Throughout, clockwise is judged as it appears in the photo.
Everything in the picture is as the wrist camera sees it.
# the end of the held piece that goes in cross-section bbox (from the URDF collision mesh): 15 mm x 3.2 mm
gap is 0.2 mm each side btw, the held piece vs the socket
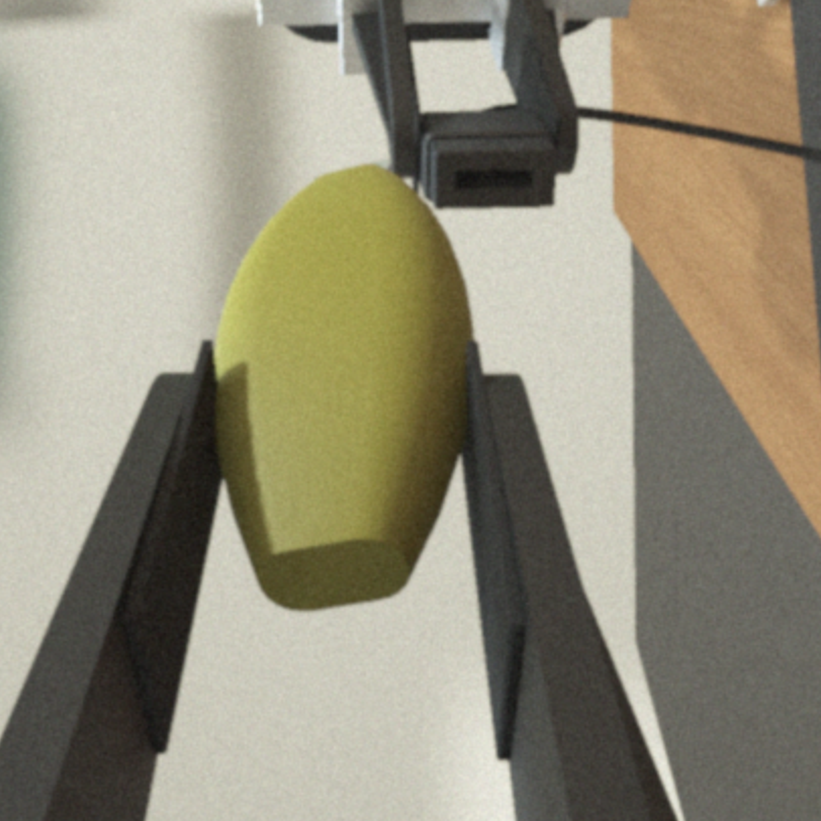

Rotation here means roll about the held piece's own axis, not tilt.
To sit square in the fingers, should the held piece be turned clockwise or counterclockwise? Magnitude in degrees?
16° clockwise
